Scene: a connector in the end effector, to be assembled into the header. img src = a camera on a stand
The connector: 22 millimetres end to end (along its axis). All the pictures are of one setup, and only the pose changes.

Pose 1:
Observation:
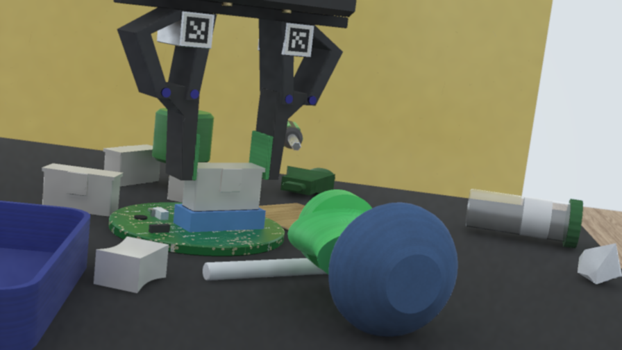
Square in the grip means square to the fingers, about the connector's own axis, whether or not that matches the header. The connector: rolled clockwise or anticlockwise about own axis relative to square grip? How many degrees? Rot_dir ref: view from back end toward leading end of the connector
0°
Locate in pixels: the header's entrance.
(220, 207)
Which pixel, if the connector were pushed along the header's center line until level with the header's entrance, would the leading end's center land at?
(220, 207)
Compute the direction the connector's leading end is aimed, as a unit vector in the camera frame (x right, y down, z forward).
[-0.11, 0.98, 0.17]

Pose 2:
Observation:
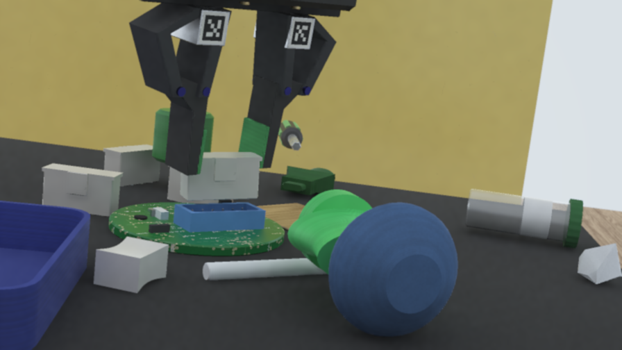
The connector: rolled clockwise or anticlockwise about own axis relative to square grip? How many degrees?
clockwise, 22°
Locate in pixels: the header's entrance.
(220, 207)
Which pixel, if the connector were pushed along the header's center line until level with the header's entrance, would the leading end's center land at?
(218, 206)
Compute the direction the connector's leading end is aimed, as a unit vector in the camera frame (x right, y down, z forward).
[-0.07, 0.98, 0.20]

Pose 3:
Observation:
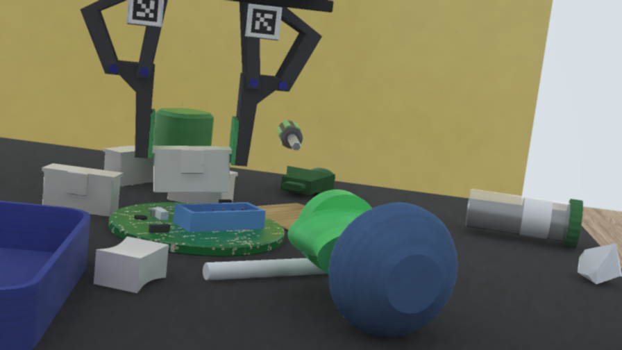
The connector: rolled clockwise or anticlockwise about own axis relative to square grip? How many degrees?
0°
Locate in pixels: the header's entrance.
(220, 207)
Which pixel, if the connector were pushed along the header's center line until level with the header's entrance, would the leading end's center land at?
(189, 204)
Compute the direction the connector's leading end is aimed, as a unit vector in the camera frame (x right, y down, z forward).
[-0.03, 0.99, 0.15]

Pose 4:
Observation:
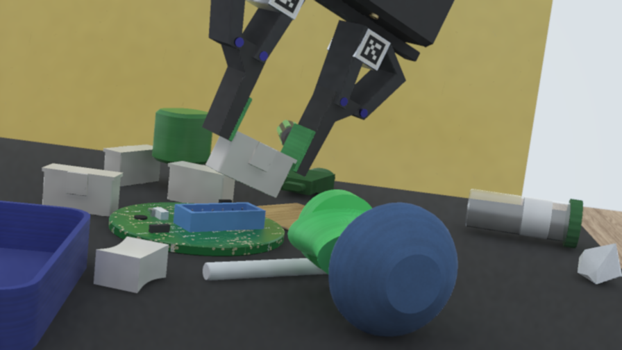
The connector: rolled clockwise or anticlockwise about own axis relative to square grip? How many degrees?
0°
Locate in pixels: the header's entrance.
(220, 207)
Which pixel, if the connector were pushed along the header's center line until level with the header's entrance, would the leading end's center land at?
(237, 214)
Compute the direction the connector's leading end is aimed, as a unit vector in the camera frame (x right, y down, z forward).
[-0.44, 0.90, 0.00]

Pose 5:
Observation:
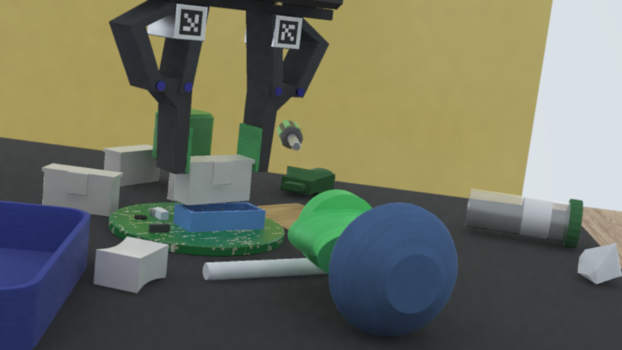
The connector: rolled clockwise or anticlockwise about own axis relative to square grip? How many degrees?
0°
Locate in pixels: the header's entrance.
(220, 207)
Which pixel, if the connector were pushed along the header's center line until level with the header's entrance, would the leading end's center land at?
(211, 206)
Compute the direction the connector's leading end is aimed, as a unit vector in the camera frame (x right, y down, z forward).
[-0.10, 0.98, 0.19]

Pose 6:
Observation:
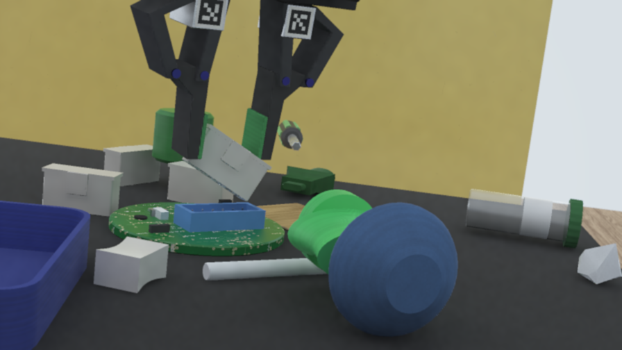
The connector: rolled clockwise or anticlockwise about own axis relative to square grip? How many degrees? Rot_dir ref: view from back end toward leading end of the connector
clockwise, 15°
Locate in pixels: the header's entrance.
(220, 207)
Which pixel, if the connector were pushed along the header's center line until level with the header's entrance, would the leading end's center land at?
(212, 205)
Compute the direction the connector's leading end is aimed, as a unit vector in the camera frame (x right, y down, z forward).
[-0.54, 0.84, -0.13]
